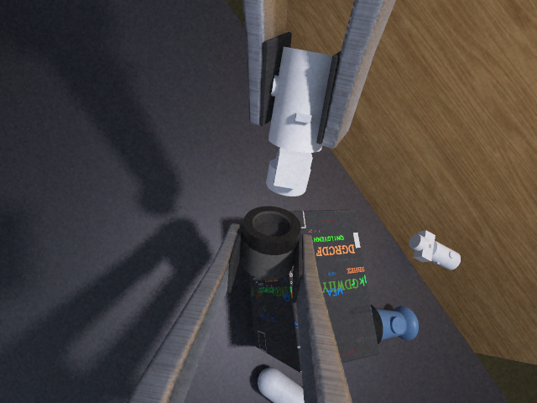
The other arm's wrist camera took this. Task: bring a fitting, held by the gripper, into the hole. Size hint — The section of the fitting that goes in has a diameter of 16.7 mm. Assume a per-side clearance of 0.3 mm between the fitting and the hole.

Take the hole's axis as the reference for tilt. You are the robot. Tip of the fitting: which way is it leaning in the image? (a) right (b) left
b
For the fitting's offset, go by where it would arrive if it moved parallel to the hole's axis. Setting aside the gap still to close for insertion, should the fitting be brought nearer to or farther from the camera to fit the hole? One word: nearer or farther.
farther
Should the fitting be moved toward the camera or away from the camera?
away from the camera
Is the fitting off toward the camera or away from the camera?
toward the camera
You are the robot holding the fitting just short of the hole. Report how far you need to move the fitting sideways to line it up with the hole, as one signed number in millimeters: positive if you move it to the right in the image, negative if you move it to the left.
-3.3 mm
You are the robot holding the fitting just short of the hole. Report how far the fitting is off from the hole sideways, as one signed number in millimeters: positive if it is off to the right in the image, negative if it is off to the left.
+3.3 mm
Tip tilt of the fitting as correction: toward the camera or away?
As correction, the tip should be tilted 7.2° away from the camera.
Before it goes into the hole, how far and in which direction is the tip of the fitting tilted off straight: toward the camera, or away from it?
7.2° toward the camera
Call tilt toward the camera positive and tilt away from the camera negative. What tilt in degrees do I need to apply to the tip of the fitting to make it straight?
-7.2°
